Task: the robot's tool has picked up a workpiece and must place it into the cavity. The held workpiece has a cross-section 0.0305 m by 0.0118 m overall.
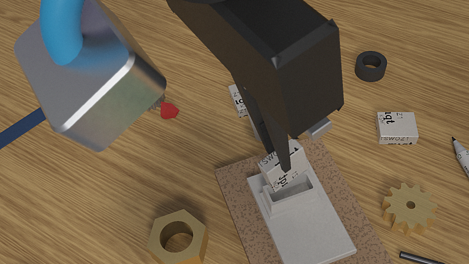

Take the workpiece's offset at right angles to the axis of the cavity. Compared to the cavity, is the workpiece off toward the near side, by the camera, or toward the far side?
Toward the far side, 3.4 mm.
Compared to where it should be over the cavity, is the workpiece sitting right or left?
left
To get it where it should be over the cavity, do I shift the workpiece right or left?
right
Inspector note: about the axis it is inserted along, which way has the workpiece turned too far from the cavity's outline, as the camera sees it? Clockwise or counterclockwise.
counterclockwise
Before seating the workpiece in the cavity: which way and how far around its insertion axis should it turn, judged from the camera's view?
clockwise 13°
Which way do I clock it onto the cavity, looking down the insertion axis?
Clockwise
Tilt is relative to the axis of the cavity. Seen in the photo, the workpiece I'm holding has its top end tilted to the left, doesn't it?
Yes
